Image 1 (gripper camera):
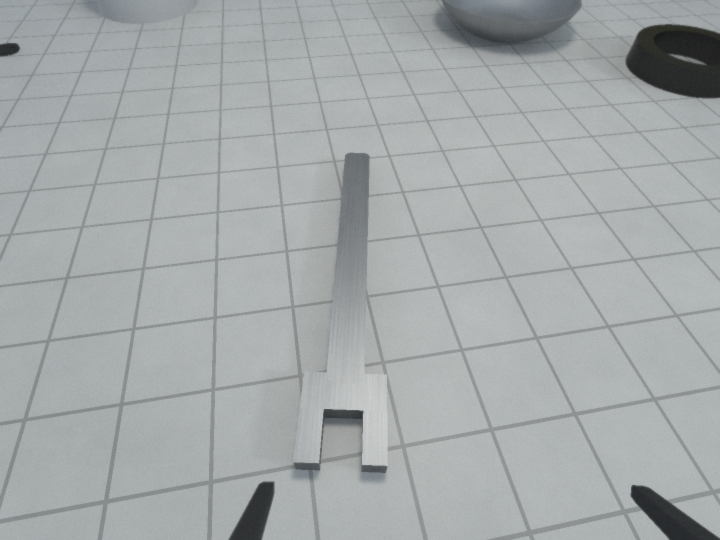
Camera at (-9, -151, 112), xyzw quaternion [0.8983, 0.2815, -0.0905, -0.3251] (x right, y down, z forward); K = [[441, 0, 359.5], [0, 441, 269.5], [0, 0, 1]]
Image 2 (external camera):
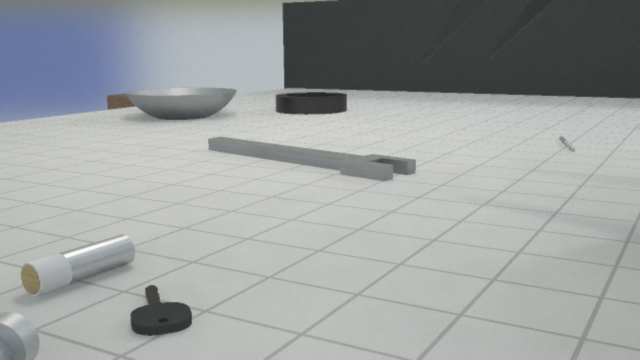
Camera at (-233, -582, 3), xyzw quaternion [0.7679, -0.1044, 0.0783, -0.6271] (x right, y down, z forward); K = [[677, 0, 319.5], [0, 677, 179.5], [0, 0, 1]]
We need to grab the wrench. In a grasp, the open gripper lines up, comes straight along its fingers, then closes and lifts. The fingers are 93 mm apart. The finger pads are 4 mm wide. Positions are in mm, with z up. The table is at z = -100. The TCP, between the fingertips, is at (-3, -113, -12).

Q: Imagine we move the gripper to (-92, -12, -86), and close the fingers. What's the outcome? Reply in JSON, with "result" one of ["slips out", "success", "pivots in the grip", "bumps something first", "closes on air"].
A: {"result": "closes on air"}
